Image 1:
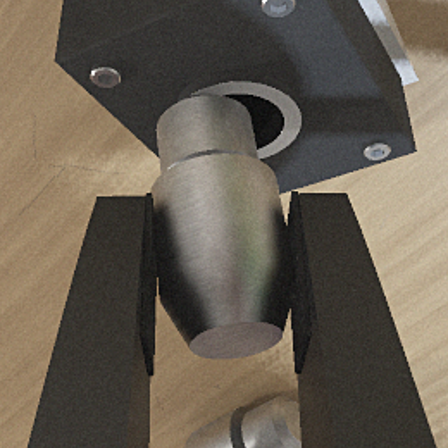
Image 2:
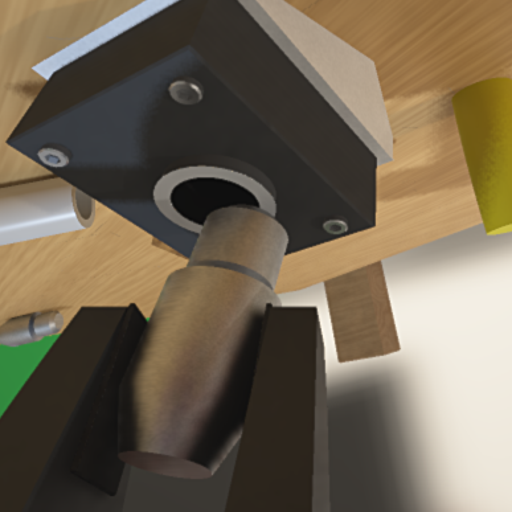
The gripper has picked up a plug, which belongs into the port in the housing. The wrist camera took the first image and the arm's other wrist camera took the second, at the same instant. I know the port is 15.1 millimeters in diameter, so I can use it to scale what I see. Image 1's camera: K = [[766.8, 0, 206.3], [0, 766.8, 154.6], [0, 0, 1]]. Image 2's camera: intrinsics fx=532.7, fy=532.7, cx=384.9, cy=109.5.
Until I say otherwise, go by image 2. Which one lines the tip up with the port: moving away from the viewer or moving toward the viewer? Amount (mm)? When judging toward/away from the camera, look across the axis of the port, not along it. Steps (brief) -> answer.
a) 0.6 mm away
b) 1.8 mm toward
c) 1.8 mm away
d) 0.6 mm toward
Image 2: tip at [250, 221], port at [215, 204]
Image 1: tip at [202, 114], port at [236, 124]
Let g be the gap along the axis, d the offset away from image 2's camera, and s the offset to the right in image 2
s ≈ 6.4 mm
In image 2 it looks 1.7 mm out along the axis: 0.83 g + 0.56 d - 0.02 s = 1.7
In image 1 it looks -1.7 mm out along the axis: 0.78 g - 0.58 d - 0.23 s = -1.7
Solving: g = 1.0 mm, d = 1.8 mm
So: b

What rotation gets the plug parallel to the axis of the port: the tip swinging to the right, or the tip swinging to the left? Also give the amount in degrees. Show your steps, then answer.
Tip at [250, 221]
30 mm back along its center line: [185, 408]
If it were straight, that would be at [210, 410]
The difference has a component of 24.7 px to the left
At about 7.64 px/mm, that's 24.7 / 7.64 = 3.2 mm
Its tail end leans asin(3.2 / 30) = 6° that way, so its tip points to the right
So: 6° left
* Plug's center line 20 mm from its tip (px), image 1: [219, 227]
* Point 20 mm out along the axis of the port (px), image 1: [241, 234]
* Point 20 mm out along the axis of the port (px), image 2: [184, 318]
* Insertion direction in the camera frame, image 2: [0.00, -0.70, 0.72]
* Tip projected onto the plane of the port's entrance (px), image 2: [251, 217]
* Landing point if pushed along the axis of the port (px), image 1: [201, 109]

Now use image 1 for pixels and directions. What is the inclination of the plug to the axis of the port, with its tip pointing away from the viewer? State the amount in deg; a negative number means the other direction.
-1

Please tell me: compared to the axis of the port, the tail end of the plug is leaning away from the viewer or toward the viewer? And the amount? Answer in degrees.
1° away
